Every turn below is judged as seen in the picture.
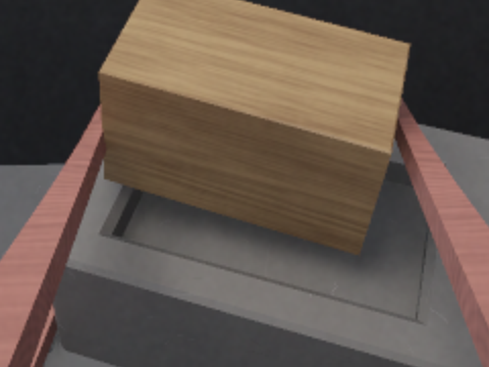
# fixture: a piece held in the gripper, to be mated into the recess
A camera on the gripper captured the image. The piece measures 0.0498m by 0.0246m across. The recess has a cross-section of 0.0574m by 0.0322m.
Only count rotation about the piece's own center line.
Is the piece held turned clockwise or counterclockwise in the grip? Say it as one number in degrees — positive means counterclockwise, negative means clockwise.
-16
